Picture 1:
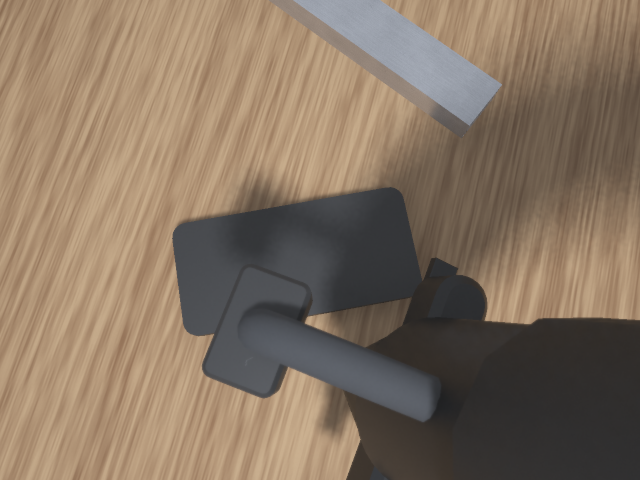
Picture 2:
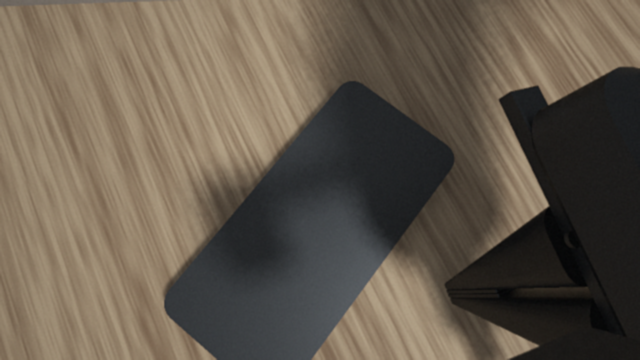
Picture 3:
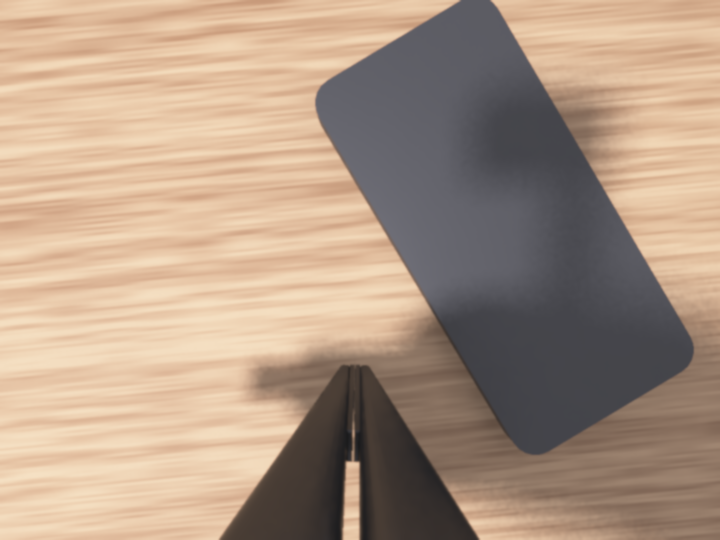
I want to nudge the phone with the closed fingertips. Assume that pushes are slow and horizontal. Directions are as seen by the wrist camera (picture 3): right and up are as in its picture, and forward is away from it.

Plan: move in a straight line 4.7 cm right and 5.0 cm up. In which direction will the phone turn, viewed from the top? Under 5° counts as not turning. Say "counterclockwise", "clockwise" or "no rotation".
no rotation

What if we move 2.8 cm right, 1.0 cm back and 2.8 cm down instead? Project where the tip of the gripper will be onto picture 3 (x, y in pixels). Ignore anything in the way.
[441, 474]
